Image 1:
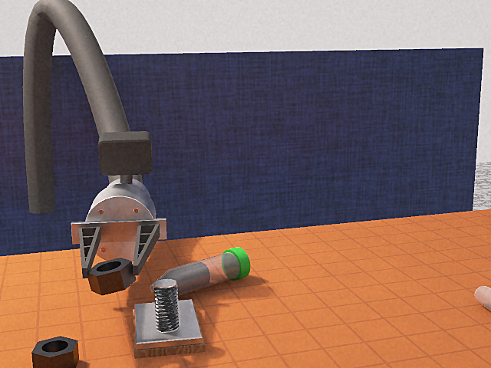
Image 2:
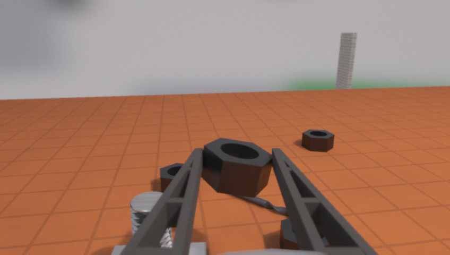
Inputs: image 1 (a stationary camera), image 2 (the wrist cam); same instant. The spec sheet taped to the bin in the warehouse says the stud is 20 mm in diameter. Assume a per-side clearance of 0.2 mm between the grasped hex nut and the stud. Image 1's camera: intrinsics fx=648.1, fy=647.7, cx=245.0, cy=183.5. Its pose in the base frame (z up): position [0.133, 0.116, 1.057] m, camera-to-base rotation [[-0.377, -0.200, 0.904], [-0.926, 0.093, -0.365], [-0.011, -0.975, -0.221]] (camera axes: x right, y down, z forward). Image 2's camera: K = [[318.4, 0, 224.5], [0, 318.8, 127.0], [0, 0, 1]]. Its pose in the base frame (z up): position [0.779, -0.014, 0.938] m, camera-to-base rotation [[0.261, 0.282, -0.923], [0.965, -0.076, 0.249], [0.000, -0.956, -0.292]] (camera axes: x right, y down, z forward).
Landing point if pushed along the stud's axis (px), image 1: (114, 291)
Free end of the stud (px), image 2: (149, 200)
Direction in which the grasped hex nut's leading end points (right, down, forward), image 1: [0.19, 0.95, 0.24]
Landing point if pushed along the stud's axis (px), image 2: (233, 188)
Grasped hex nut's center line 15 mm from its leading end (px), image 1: (109, 268)
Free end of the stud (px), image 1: (165, 282)
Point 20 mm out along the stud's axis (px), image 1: (164, 260)
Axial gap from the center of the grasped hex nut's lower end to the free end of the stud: 5 mm
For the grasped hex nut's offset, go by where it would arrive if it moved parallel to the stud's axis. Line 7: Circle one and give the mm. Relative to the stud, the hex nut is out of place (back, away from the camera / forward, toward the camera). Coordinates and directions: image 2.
Back, away from the camera, 8 mm
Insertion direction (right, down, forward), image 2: [0.00, 0.96, 0.29]
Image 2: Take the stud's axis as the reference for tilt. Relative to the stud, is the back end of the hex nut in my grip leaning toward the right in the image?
Yes
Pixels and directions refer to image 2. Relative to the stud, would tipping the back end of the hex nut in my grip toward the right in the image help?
No
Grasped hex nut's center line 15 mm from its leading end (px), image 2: (238, 154)
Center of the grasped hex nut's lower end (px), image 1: (113, 285)
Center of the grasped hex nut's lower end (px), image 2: (233, 180)
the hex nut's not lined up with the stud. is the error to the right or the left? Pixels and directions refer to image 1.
to the left
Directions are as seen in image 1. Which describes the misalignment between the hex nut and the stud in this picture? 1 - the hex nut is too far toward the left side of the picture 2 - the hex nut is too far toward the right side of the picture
1
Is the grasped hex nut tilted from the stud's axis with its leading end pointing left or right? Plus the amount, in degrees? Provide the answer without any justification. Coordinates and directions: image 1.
Right, 10°
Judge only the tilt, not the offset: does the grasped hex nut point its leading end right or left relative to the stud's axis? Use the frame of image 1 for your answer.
Right
